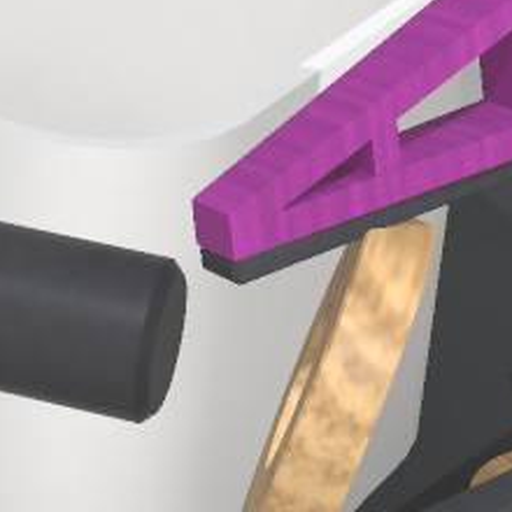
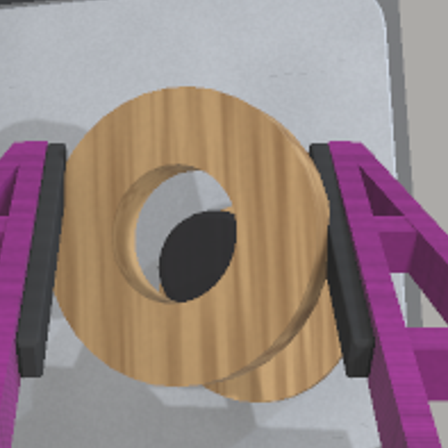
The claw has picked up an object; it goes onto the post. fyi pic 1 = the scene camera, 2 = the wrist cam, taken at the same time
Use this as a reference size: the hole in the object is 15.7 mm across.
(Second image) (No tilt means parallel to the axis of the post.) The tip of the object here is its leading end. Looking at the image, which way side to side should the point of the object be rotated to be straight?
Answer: Left

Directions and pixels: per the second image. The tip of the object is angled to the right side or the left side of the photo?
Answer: It is angled to the right side.
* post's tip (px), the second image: [212, 264]
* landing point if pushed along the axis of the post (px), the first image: [163, 352]
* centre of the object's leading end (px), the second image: [193, 237]

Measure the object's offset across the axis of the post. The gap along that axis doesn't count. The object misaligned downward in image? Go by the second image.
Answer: No
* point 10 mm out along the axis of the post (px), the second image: [197, 252]
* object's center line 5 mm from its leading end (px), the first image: [354, 405]
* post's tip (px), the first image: [168, 343]
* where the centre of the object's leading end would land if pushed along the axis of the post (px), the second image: [211, 252]
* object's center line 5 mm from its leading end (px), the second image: [175, 233]

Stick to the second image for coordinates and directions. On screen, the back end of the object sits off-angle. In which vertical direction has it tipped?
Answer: Down
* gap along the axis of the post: 12.0 mm
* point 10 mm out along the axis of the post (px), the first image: [280, 368]
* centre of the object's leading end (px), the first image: [299, 382]

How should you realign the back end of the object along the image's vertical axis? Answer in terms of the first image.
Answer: Tilt it up

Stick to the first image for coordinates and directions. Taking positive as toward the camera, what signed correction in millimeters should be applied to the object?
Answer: -1.3 mm
